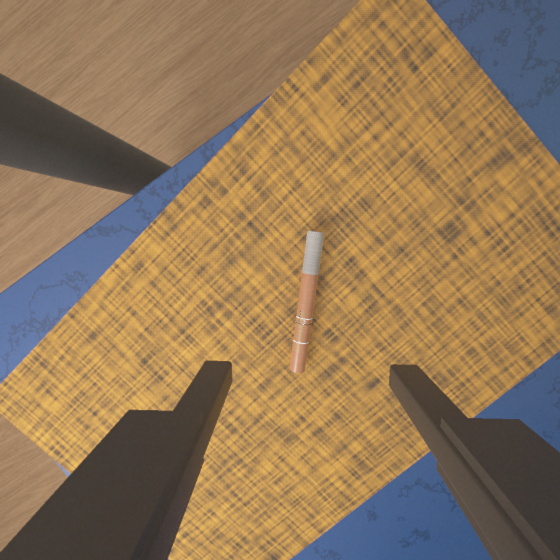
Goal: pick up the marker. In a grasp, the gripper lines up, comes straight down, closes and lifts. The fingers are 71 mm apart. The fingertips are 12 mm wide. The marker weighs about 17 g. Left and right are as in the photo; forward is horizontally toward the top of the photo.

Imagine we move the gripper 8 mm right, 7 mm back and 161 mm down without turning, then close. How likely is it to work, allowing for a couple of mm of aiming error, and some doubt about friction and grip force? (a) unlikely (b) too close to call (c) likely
b

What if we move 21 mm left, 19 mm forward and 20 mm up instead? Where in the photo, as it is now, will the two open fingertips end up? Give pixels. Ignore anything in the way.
(169, 348) and (352, 352)

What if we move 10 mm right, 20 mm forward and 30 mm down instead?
(259, 312) and (390, 314)

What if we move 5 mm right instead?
(243, 371) and (398, 374)

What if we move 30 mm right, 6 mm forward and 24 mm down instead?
(296, 341) and (430, 343)
